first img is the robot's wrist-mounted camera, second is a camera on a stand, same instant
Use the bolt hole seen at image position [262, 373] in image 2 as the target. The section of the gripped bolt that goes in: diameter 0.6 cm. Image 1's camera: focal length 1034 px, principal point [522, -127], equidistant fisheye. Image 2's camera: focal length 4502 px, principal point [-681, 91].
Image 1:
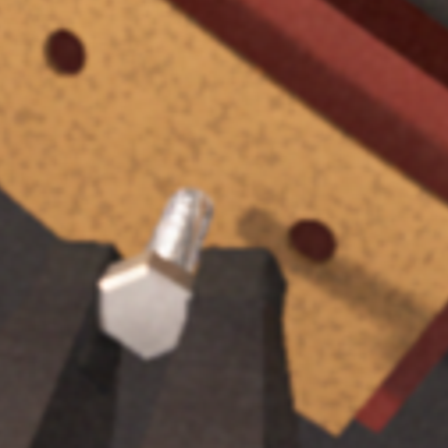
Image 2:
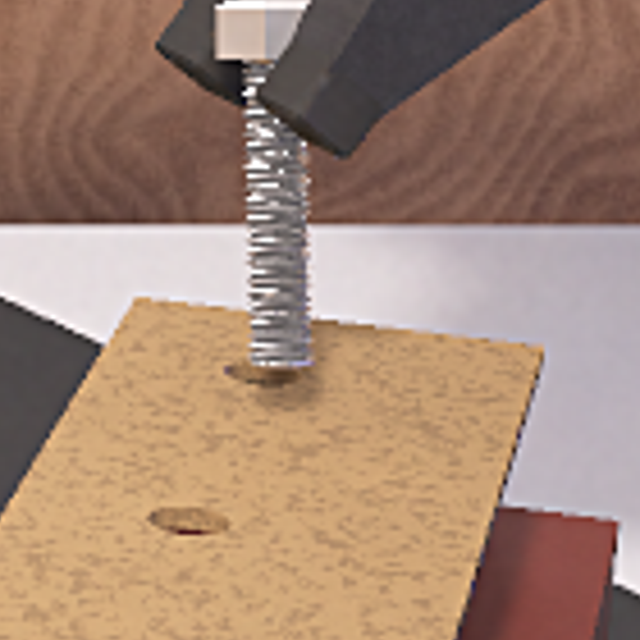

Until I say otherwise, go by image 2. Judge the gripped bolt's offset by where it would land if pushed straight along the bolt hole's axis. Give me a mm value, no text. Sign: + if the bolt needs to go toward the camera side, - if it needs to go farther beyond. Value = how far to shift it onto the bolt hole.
-15

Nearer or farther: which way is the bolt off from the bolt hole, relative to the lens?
Nearer

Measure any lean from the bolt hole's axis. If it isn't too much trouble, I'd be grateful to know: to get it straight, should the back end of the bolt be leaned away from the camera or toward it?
Toward

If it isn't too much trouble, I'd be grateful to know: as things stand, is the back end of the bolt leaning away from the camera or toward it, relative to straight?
Away

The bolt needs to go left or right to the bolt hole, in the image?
Left

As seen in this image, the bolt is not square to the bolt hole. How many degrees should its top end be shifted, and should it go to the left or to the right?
5 degrees, to the right

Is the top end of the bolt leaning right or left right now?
Left
